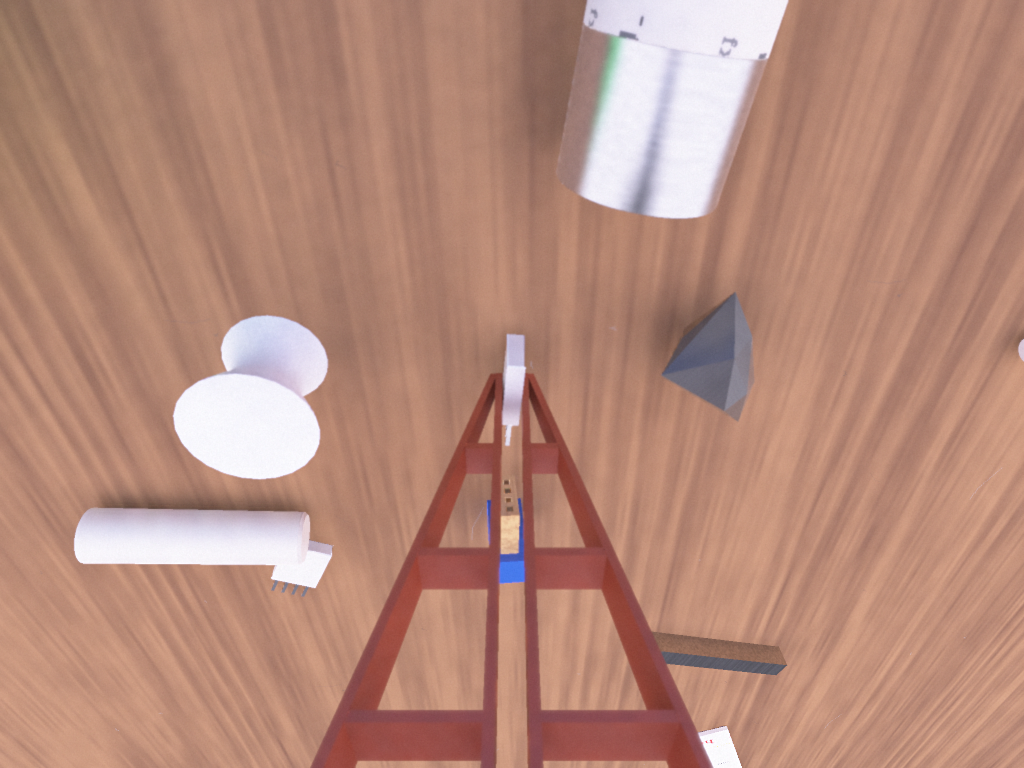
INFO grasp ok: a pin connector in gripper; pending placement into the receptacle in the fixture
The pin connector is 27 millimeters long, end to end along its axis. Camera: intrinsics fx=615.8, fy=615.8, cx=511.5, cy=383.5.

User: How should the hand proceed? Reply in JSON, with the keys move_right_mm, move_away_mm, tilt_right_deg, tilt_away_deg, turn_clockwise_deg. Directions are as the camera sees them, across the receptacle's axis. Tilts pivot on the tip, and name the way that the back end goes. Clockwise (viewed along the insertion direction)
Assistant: {"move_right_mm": 0.5, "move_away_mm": -5.1, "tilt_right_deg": -4, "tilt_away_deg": 0, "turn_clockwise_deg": -5}
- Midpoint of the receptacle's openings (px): x=508, y=495
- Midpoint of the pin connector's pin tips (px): x=507, y=431
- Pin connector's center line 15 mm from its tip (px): x=511, y=388
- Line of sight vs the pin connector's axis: 49°
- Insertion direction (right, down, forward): [-0.02, 0.80, 0.60]
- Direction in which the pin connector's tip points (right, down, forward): [-0.08, 0.80, 0.60]
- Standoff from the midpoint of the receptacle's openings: 2.02 cm
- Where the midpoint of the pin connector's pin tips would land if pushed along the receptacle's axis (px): x=506, y=482
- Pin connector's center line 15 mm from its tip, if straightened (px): x=508, y=388
